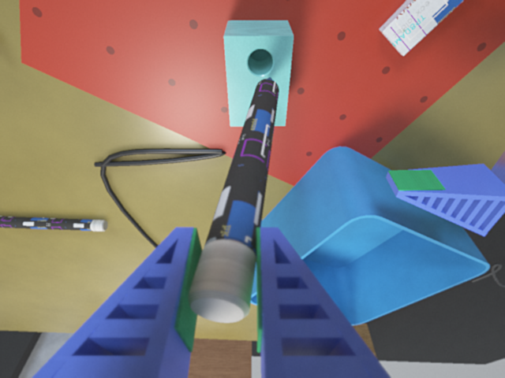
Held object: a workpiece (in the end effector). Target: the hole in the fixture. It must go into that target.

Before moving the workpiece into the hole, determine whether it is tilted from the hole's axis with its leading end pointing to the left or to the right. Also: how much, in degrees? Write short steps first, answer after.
Leading end at (270, 78)
50 mm back along its center line: (261, 117)
If it were straight, that would be at (275, 123)
The difference has a component of 13.8 px to the left
At about 2.31 px/mm, that's 13.8 / 2.31 = 6.0 mm
Its tail end leans asin(6.0 / 50) = 7° that way, so its leading end points to the right
Answer: Right, 7°
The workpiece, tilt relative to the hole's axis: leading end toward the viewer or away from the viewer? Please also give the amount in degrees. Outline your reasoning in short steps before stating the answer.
Leading end at (270, 78)
50 mm back along its center line: (261, 117)
If it were straight, that would be at (275, 123)
The difference has a component of 7.3 px toward the viewer
At about 2.06 px/mm, that's 7.3 / 2.06 = 3.5 mm
Its tail end leans asin(3.5 / 50) = 4° that way, so its leading end points away from the viewer
Answer: Away, 4°
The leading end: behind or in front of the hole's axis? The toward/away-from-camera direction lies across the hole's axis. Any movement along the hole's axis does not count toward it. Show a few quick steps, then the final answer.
Leading end at (270, 78), hole at (260, 62)
Gap along the axis ≈ 0.2 mm
Pushed straight in, it lands at (270, 77)
Its miss has a component of 16.3 px away from the viewer
Scale that way ≈ 1.82 px/mm
Offset = 16.3 / 1.82 = 9.0 mm
Answer: Behind
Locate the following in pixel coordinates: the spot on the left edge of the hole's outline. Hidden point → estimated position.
(247, 64)
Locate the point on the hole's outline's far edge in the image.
(261, 75)
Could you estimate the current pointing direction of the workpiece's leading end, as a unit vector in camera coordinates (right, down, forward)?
[0.13, -0.66, 0.74]
